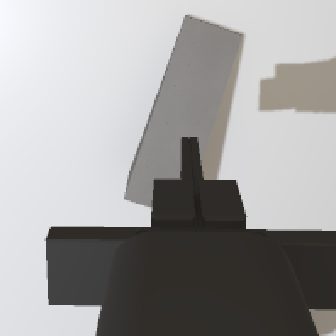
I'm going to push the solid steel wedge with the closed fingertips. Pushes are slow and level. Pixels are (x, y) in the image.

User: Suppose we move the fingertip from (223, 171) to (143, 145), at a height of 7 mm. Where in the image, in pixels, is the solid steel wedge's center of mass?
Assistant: (176, 133)

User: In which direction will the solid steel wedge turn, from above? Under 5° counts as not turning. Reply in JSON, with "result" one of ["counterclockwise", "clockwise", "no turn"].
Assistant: {"result": "clockwise"}
